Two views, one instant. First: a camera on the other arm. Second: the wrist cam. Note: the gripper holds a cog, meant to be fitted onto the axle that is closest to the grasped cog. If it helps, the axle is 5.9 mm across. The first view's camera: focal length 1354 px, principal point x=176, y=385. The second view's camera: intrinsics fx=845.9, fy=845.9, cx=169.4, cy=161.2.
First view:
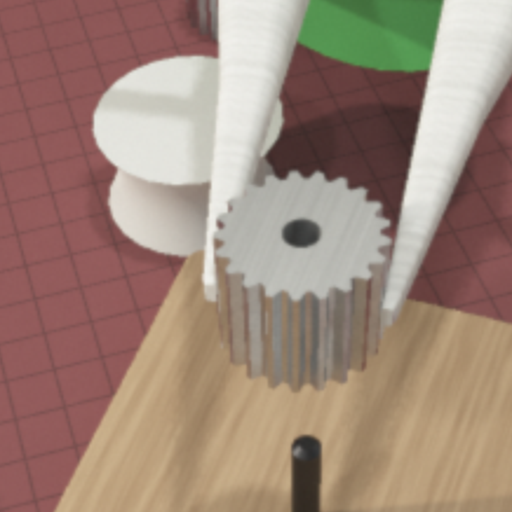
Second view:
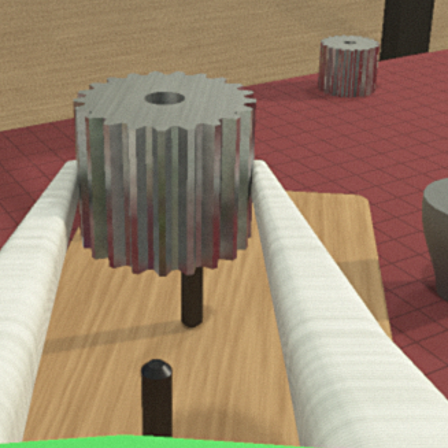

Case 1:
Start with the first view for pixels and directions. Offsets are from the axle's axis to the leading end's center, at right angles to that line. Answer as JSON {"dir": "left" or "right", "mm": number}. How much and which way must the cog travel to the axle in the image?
{"dir": "right", "mm": 1.2}

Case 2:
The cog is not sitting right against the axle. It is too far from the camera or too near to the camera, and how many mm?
Too far from the camera, by 4.2 mm.
